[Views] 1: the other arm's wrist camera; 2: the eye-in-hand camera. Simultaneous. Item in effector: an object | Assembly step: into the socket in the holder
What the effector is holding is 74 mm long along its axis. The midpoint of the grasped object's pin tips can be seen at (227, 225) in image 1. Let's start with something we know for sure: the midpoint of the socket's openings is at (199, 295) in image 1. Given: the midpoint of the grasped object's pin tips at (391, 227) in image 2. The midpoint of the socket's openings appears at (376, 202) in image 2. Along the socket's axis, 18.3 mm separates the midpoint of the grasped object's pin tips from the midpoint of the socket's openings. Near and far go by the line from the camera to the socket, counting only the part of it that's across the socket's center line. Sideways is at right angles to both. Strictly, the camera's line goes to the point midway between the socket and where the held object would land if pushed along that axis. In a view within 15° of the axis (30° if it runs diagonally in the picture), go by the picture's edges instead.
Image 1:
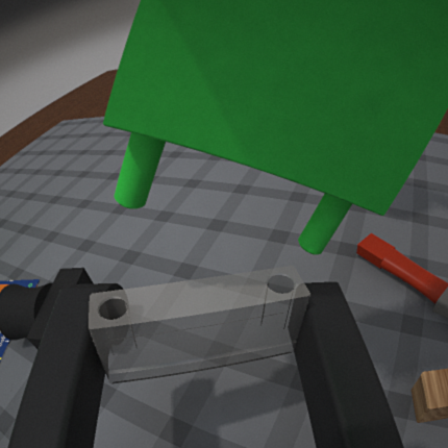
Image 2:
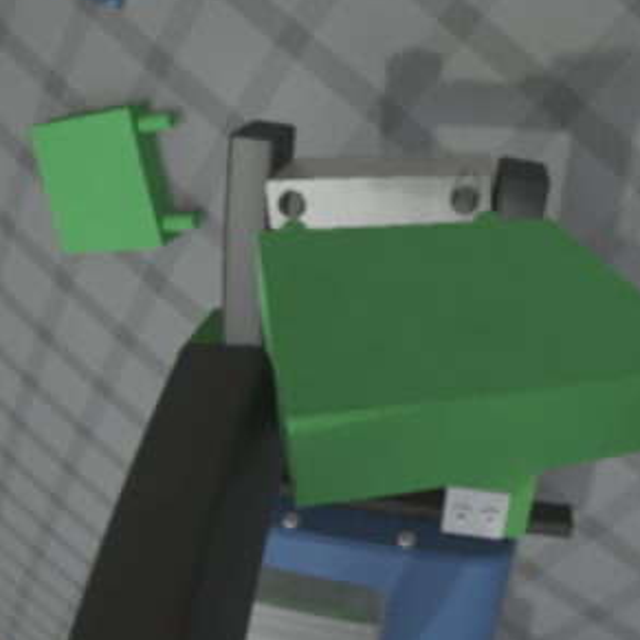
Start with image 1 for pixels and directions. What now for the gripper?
Tilt the object's rear end 20° left and 3° towards the camera, pivoting on its leading end. Twist it 5° counterclockwise, as seen from its rear end. Move the object 0.0058 m left and 0.0016 m towards the camera. Then push it straight in.
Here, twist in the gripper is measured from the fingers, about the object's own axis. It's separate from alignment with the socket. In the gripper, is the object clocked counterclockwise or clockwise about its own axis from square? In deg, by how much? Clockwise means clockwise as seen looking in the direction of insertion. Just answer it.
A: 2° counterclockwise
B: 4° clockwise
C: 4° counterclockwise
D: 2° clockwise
B
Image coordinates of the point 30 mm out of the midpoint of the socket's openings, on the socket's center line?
(197, 176)
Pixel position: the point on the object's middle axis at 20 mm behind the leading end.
(268, 137)
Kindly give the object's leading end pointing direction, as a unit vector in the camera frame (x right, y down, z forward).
[-0.35, 0.75, 0.56]
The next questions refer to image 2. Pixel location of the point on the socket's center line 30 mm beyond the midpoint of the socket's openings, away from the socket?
(351, 248)
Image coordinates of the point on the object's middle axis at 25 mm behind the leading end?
(421, 275)
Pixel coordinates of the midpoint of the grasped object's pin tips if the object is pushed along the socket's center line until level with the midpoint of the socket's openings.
(402, 200)
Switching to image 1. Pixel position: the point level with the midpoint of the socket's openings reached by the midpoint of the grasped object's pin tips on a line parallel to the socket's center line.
(224, 291)
